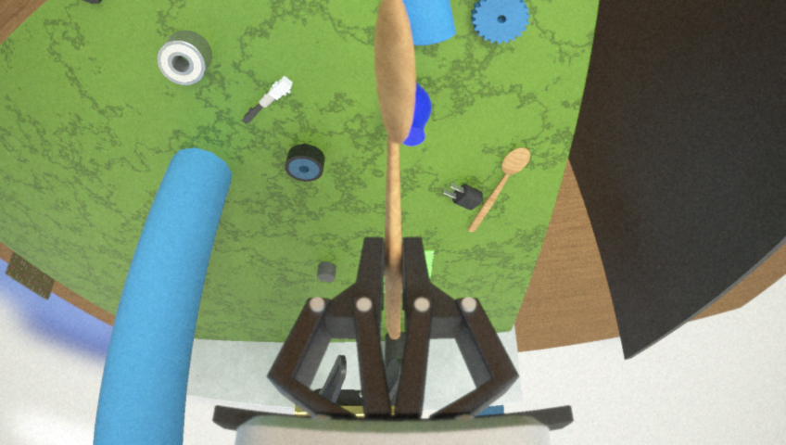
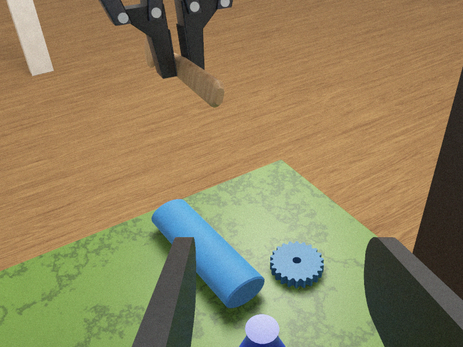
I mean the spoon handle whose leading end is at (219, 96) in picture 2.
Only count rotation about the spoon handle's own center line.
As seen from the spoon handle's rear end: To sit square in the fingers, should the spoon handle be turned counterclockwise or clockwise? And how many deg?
Clockwise, 18 deg

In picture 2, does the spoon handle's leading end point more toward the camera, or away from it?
Toward

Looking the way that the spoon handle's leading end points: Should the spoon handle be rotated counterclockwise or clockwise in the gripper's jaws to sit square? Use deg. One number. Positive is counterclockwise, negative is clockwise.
-18

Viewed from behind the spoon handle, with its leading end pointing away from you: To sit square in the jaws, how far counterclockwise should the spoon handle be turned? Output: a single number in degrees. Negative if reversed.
-18

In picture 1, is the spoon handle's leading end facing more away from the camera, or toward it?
Away

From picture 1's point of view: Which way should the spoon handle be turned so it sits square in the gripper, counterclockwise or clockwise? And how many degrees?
Clockwise, 18 deg
